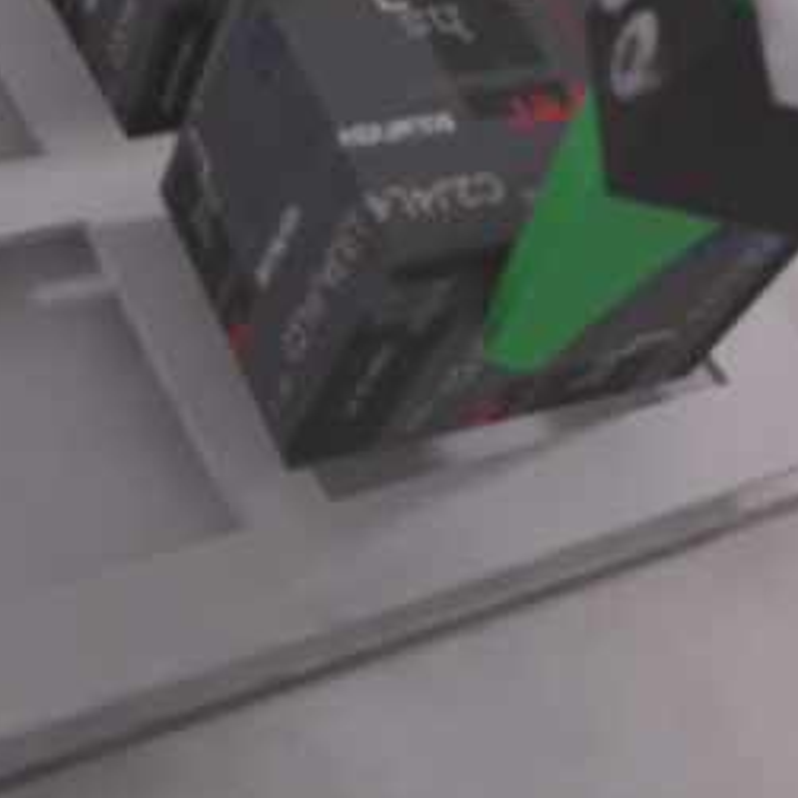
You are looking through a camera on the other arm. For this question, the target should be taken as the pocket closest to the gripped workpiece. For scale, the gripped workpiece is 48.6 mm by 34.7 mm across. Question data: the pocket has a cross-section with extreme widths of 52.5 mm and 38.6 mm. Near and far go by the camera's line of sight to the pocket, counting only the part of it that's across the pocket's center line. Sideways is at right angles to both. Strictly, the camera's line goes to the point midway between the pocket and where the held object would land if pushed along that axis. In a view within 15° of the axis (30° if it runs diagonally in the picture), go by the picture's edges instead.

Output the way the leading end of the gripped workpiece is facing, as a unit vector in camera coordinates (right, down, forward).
[-0.25, 0.53, 0.81]

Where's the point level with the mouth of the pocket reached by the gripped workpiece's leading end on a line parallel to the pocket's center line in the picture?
[415, 303]

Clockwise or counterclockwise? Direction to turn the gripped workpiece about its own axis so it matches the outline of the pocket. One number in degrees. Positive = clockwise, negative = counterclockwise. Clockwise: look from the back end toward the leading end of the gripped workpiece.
-3

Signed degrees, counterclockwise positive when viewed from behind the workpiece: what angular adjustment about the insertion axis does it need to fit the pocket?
+3

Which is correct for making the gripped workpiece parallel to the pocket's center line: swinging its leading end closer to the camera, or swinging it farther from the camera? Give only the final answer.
closer

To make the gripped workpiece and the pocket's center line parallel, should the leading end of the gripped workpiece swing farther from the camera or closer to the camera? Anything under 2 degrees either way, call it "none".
closer

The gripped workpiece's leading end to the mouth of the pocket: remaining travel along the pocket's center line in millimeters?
2.3 mm

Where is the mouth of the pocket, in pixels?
[451, 294]

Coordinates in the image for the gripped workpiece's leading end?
[423, 289]

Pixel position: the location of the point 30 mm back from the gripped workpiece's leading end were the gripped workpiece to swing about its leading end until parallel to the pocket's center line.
[540, 90]

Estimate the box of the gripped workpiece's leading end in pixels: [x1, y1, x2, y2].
[166, 140, 673, 467]

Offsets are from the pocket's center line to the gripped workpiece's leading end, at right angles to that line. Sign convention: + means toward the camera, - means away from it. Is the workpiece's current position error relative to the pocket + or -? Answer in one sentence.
The error is +.

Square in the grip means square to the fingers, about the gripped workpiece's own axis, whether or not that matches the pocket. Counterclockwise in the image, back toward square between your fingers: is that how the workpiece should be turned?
No

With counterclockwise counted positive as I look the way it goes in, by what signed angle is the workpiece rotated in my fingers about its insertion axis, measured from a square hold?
26°

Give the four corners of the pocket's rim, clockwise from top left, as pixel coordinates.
[162, 203], [548, 125], [730, 382], [330, 503]
